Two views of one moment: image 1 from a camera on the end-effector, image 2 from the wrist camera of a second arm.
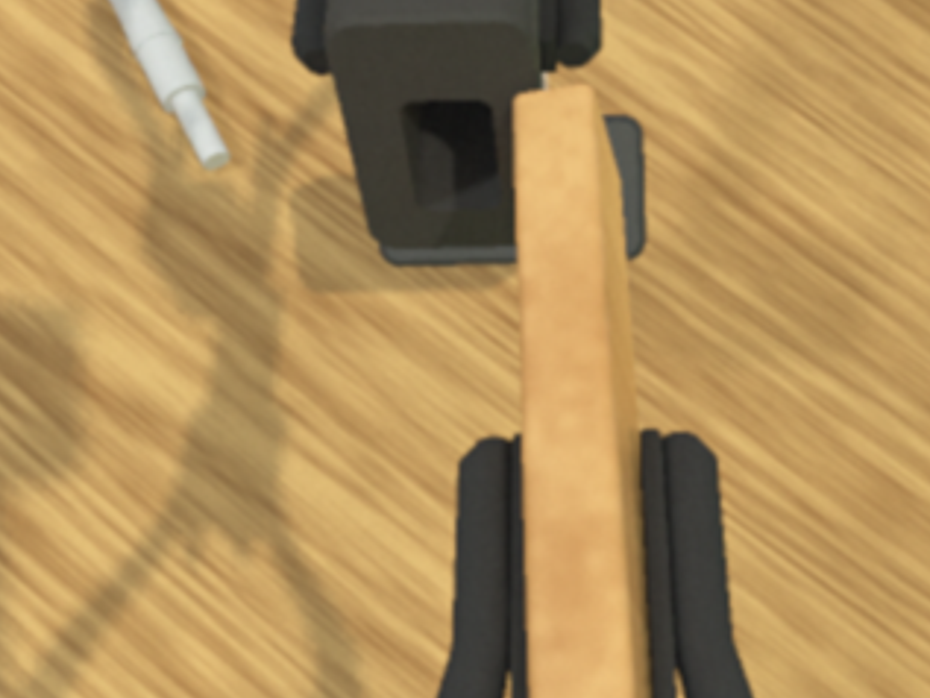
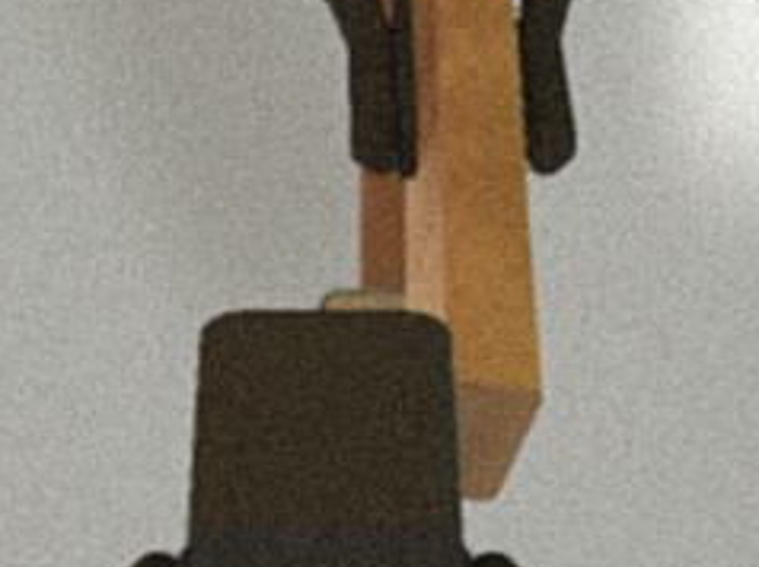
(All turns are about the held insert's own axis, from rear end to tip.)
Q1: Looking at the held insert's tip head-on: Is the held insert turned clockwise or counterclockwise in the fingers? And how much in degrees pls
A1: 10 deg clockwise
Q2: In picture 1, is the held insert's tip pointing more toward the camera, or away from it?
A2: Away
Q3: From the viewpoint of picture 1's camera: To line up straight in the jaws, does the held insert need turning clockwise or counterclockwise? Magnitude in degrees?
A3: 10 deg clockwise
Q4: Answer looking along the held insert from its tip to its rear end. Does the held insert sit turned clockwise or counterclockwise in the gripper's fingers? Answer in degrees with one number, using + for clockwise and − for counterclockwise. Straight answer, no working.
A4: 10
